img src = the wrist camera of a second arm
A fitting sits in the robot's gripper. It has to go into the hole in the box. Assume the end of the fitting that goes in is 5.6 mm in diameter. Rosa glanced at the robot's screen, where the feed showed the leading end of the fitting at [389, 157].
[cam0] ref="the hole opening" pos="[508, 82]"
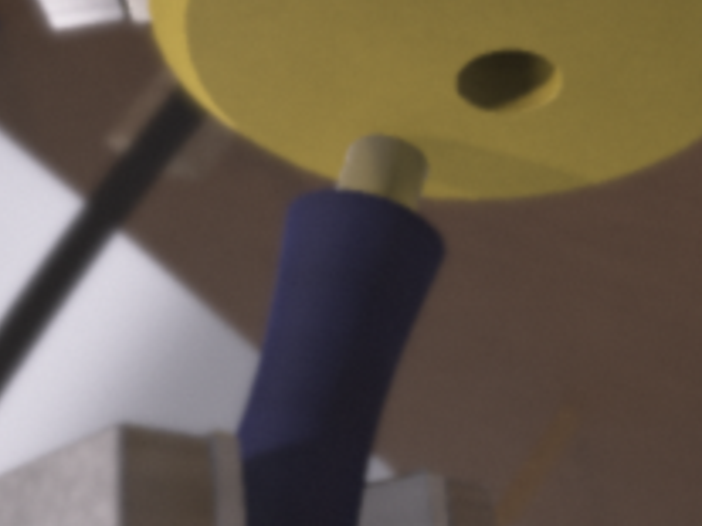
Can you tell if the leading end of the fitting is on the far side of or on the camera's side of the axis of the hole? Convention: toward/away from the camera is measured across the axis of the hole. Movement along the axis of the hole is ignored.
Far side

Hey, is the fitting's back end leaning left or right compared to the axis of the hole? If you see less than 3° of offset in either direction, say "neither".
Left

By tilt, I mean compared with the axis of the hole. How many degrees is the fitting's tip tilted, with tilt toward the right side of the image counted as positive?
15°

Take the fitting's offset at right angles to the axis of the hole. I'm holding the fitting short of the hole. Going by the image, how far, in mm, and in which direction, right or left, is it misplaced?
7.9 mm, left

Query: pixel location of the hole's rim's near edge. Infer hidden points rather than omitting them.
[509, 50]

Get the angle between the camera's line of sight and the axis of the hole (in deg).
52

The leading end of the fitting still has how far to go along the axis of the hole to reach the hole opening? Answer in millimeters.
0.8 mm

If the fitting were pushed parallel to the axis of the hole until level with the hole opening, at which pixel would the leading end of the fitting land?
[389, 148]

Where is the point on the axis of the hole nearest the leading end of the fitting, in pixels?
[509, 92]

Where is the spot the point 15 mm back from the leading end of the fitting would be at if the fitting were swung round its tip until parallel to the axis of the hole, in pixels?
[392, 356]

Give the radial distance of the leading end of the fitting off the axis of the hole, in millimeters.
10.5
